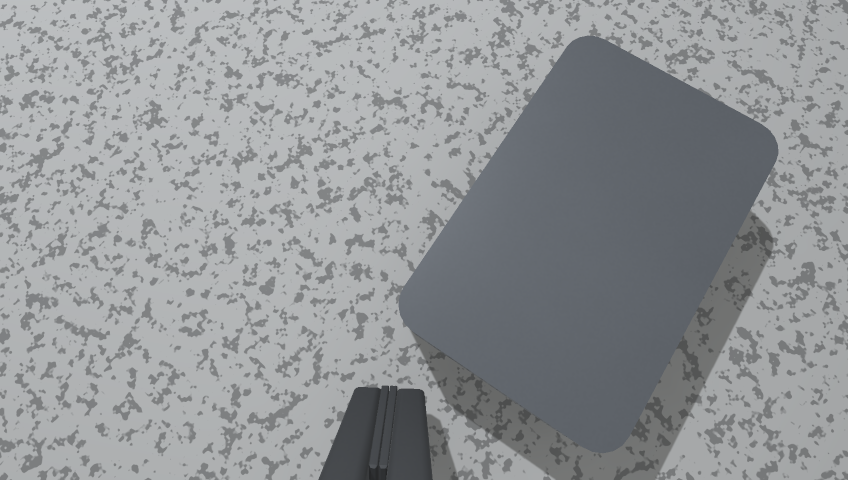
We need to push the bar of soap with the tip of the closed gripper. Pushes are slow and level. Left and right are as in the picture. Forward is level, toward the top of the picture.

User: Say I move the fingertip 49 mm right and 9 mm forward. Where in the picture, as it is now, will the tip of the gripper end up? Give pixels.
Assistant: (581, 364)

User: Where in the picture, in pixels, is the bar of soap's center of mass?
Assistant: (577, 235)

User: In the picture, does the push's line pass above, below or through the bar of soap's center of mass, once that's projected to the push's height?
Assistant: Below it

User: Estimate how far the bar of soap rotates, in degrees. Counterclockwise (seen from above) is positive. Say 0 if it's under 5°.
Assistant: 26

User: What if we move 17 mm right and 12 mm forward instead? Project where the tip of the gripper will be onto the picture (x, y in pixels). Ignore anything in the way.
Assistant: (457, 351)

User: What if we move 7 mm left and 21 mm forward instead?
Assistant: (365, 319)

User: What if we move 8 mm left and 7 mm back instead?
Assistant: (355, 430)
